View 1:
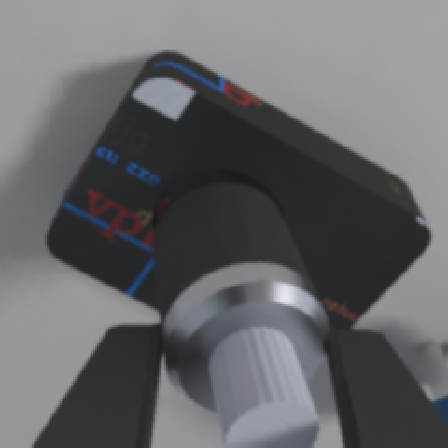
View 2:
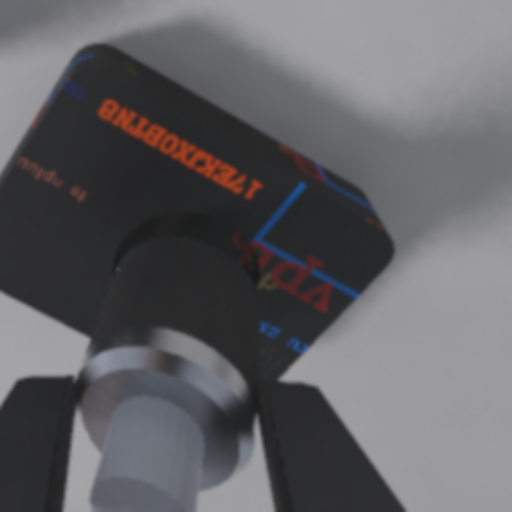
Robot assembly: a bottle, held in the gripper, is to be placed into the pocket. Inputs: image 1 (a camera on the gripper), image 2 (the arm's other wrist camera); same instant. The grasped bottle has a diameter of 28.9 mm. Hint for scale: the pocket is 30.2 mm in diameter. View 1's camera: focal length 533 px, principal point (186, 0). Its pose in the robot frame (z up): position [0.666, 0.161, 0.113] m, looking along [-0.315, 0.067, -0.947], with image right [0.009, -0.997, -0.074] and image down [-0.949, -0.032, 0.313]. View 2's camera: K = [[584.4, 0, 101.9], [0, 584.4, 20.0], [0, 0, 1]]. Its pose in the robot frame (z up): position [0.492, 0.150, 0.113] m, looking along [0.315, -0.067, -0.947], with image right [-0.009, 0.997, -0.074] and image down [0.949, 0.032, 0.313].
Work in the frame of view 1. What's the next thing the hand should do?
Swing the bottle's tail end 12° to the left, pivoting on its leading end. Move the bottle 0.9 mm further from the camera. Then guide it straight in.
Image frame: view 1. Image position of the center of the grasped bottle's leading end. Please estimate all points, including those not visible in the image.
(217, 233)
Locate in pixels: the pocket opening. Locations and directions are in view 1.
(217, 224)
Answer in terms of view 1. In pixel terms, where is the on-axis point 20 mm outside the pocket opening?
(215, 299)
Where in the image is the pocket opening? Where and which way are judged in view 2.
(185, 273)
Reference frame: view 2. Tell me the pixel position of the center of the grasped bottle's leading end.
(186, 291)
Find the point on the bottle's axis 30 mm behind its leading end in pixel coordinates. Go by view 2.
(157, 433)
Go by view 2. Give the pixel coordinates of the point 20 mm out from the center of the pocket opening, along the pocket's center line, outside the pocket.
(192, 357)
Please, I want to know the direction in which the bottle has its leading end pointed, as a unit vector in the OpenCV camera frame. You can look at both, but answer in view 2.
[0.28, -0.31, 0.91]
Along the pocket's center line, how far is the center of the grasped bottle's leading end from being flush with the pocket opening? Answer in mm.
3.7 mm
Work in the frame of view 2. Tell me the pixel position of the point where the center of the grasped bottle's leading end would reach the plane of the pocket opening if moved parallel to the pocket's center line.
(185, 277)
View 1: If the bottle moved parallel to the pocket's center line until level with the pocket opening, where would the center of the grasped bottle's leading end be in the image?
(217, 221)
